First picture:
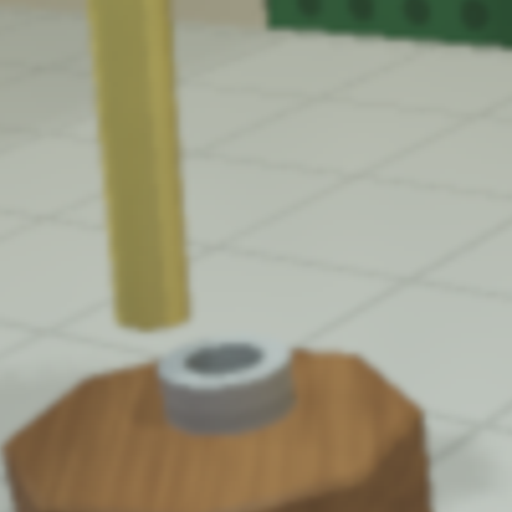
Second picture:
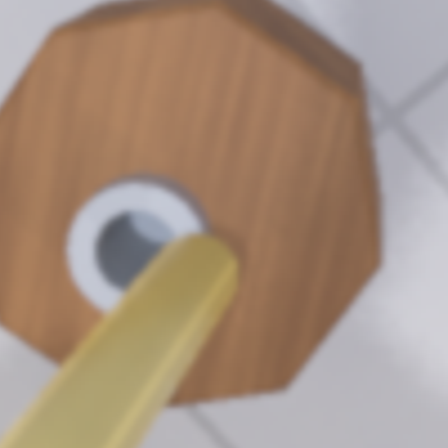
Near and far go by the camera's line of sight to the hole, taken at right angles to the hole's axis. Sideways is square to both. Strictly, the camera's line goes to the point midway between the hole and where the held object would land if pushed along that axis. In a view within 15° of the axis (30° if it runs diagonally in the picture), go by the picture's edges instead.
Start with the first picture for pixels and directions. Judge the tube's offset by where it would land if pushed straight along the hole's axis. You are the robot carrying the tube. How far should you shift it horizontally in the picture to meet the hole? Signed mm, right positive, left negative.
+9 mm
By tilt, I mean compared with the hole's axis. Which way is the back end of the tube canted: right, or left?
It's canted right.
